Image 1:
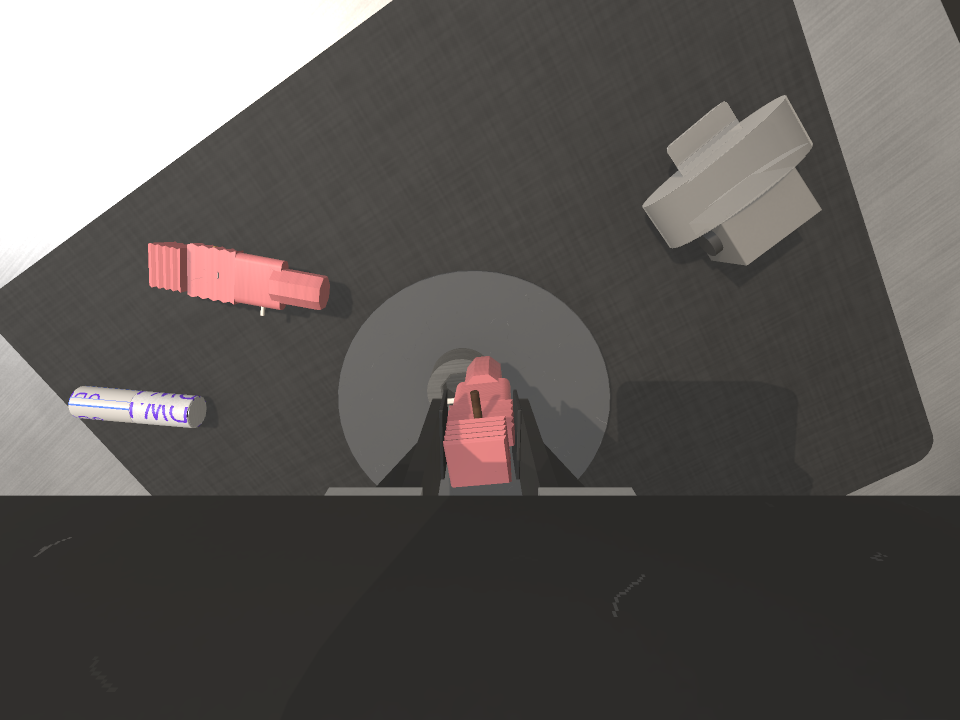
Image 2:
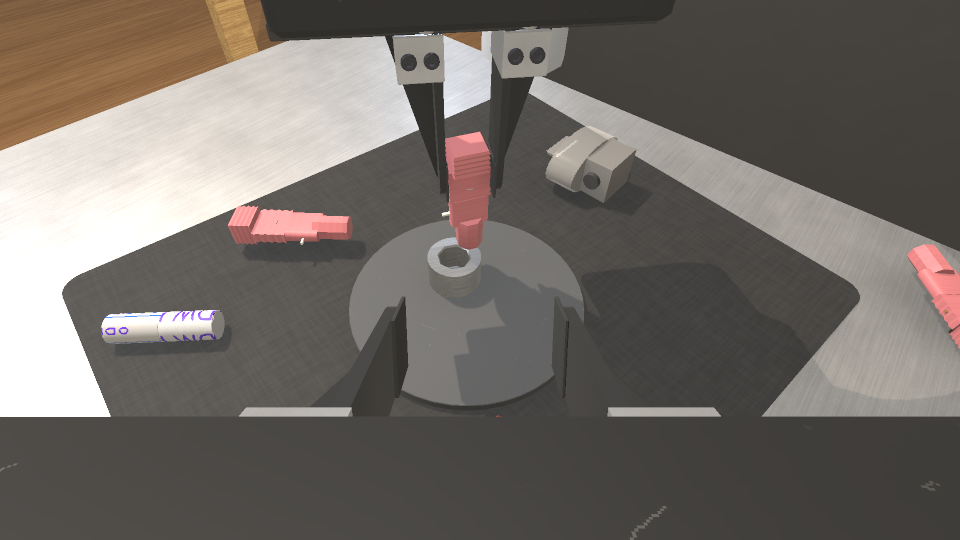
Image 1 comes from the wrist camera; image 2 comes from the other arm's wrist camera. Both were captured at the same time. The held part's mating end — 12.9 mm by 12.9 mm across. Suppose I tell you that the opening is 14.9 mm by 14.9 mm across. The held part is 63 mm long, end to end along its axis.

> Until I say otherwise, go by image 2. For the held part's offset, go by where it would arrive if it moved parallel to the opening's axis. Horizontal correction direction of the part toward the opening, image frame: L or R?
L

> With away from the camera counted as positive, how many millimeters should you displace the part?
-10.6 mm

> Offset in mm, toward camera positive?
-10.6 mm

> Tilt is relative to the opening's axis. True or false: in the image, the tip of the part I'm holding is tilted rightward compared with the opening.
True

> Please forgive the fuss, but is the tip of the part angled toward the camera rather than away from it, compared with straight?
No
